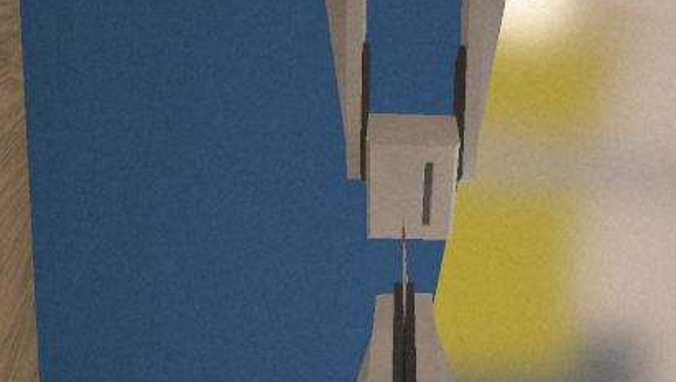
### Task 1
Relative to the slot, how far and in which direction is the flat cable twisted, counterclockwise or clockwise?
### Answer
It's twisted 4° counterclockwise.
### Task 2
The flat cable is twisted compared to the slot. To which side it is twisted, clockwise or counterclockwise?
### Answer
Counterclockwise
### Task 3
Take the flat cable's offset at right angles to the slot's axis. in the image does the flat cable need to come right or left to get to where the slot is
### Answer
right
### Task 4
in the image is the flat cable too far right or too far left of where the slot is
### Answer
too far left
